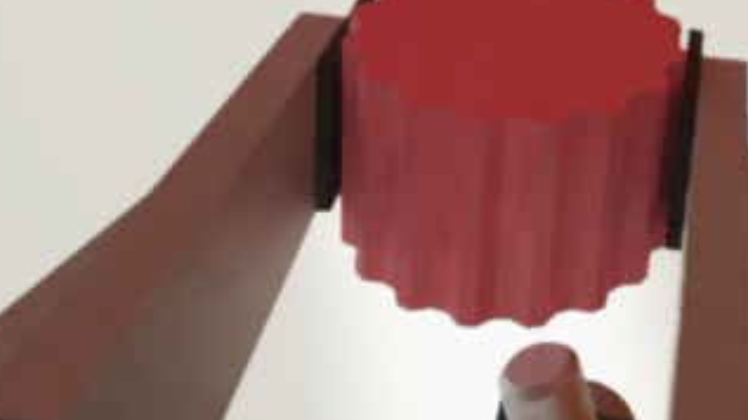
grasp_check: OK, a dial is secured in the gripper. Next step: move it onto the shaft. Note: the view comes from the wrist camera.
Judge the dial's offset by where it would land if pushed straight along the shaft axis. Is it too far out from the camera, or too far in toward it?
Too far out from the camera, 3 mm.

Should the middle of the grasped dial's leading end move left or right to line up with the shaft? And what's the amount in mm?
left, 1 mm

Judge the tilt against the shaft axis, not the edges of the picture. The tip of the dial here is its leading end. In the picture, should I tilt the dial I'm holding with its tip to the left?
No

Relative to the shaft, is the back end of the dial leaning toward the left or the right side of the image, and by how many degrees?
Toward the right side, 16.4 degrees

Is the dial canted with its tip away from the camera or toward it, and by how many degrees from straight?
Tip away from the camera, 6.0°
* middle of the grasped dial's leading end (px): (505, 220)
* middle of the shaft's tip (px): (536, 363)
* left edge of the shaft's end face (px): (504, 375)
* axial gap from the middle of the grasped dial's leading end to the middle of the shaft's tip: 14 mm
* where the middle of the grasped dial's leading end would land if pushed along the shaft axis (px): (541, 341)
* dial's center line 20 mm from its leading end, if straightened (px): (451, 35)
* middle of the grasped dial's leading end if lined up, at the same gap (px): (499, 240)
